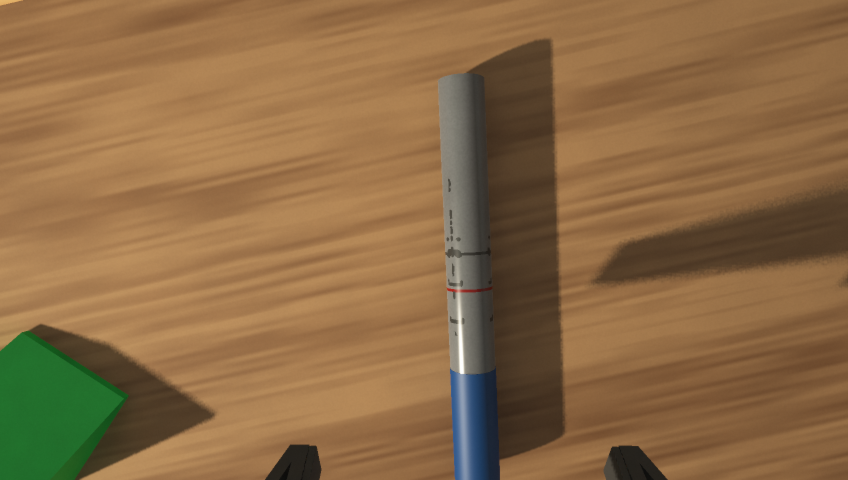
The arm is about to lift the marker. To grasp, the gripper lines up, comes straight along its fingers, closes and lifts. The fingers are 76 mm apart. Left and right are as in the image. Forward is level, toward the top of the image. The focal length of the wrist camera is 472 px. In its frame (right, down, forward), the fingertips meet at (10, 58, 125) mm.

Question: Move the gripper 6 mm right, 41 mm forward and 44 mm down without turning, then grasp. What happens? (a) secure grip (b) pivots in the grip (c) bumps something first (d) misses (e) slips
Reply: a

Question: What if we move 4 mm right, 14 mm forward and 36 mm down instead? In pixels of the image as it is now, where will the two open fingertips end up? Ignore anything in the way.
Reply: (355, 362) and (579, 363)
